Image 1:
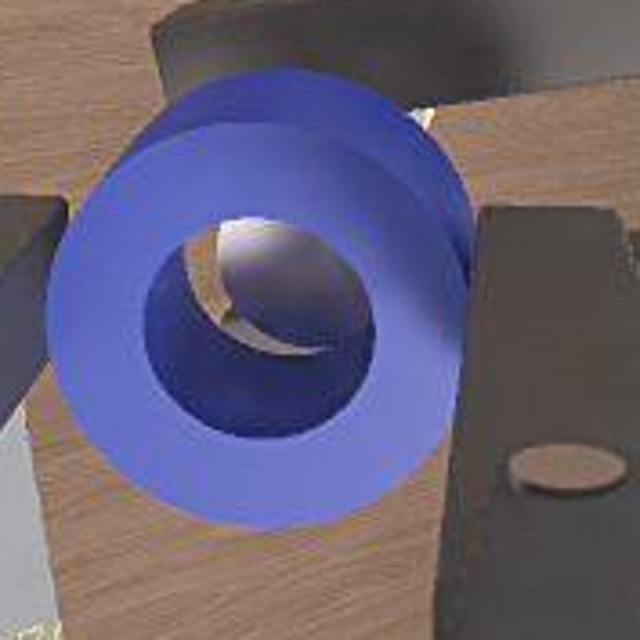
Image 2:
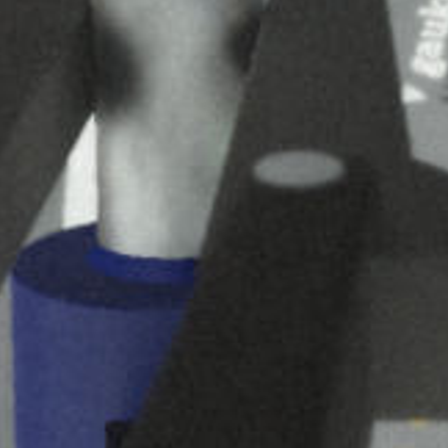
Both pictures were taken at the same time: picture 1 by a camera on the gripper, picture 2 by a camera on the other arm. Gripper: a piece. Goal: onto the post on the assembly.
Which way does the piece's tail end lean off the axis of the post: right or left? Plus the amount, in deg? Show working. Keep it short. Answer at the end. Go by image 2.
Leading end at (175, 254)
10 mm back along its center line: (177, 374)
If it were straight, that would be at (177, 375)
The difference has a component of 0.7 px left
At about 12.47 px/mm, that's 0.7 / 12.47 = 0.1 mm
Its tail end leans asin(0.1 / 10) = 1° that way, so its leading end points right
Answer: 1° left
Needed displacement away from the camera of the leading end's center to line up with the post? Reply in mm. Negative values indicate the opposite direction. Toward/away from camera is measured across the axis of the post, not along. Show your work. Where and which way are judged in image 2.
Image 2: leading end at (175, 254), post at (184, 235)
Image 1: leading end at (289, 256), post at (315, 256)
Let g be the gap along the axis, d the offset away from image 2's camera, and s the offset to the right in image 2
s ≈ -0.7 mm
In image 2 it looks 1.5 mm out along the axis: 0.97 g - 0.25 d = 1.5
In image 1 it looks -1.7 mm across the axis (right is positive): -0.95 d + 0.3 s = -1.7
Solving: g = 2.0 mm, d = 1.6 mm
Answer: -1.6
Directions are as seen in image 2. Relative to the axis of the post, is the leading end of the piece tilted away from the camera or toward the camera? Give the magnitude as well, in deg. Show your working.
Leading end at (175, 254)
10 mm back along its center line: (177, 374)
If it were straight, that would be at (177, 375)
The difference has a component of 1.4 px away from the camera
At about 4.12 px/mm, that's 1.4 / 4.12 = 0.3 mm
Its tail end leans asin(0.3 / 10) = 2° that way, so its leading end points toward the camera
Answer: 2° toward
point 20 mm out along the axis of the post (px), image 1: (292, 353)
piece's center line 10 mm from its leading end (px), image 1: (271, 301)
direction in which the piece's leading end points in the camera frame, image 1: [0.01, -0.31, 0.95]
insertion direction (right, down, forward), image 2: [0.00, -0.99, -0.12]
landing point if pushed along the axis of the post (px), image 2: (175, 230)
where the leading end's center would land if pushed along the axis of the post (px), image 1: (291, 247)
